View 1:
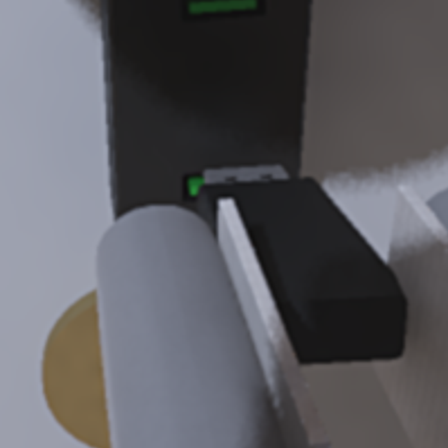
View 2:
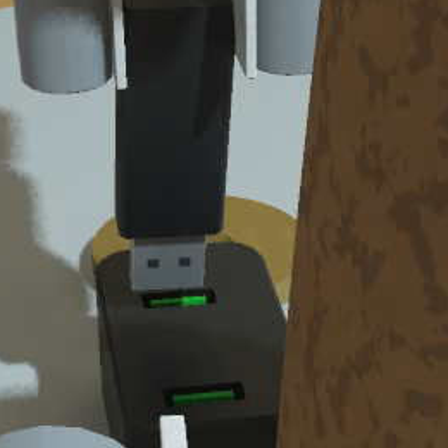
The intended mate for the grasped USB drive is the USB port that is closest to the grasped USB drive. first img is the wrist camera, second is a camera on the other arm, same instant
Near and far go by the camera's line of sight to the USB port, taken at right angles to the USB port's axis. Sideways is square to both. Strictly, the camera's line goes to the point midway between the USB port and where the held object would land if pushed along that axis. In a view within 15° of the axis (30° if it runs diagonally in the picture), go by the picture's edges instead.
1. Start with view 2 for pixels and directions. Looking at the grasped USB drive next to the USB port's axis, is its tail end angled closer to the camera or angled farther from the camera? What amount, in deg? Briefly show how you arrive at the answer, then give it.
If it were straight, the grasped USB drive would be seen about 60° from end-on
It's seen about 52° from end-on
Its tail end leans 60 - 52 = 8° closer to the camera, so its leading end points farther from the camera
Final answer: 8° closer

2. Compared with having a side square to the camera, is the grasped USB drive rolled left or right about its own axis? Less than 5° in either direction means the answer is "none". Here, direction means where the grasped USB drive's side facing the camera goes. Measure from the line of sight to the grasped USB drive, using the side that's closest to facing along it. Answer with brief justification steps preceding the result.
Across its leading end, its midline runs from (130, 283) to (201, 279)
Square to the camera, that would run from (130, 280) to (201, 282)
So it's rolled about 9° right
Final answer: Right

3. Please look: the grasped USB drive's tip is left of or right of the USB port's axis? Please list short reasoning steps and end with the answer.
Leading end at (166, 281), USB port at (178, 298)
Gap along the axis ≈ 5.4 mm
Pushed straight in, it lands at (167, 309)
Its miss has a component of 11.8 px left
Scale that way ≈ 5.84 px/mm
Offset = 11.8 / 5.84 = 2.0 mm
Final answer: Left

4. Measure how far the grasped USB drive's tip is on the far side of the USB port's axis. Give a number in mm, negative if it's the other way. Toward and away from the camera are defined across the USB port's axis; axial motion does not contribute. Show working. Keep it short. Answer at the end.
View 2: leading end at (166, 281), USB port at (178, 298)
View 1: leading end at (242, 181), USB port at (220, 185)
Let g be the gap along the axis, d the offset away from view 2's camera, and s the offset to the right in view 2
s ≈ -2.0 mm
In view 2 it looks 2.9 mm out along the axis: 0.86 g + 0.5 d = 2.9
In view 1 it looks 0.6 mm out along the axis: 0.47 g + 0.79 d - 0.4 s = 0.6
Solving: g = 5.4 mm, d = -3.5 mm
Final answer: -3.5
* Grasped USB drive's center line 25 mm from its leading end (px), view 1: (274, 236)
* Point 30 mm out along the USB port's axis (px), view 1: (259, 283)
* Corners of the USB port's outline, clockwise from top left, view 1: (182, 174), (259, 168), (258, 196), (182, 202)
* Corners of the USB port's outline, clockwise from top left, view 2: (140, 294), (212, 288), (217, 303), (143, 309)
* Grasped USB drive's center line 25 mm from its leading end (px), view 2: (171, 155)
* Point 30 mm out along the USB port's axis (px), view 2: (174, 136)
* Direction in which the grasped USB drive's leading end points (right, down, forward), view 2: [-0.03, 0.70, 0.72]
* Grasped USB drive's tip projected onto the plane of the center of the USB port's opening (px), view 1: (235, 166)

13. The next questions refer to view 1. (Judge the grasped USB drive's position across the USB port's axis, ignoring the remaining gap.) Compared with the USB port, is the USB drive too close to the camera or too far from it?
Too close

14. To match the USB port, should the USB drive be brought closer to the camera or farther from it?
Farther

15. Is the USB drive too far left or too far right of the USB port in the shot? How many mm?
Right, 3.4 mm

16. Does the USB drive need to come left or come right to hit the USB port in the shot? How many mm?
Left, 3.4 mm
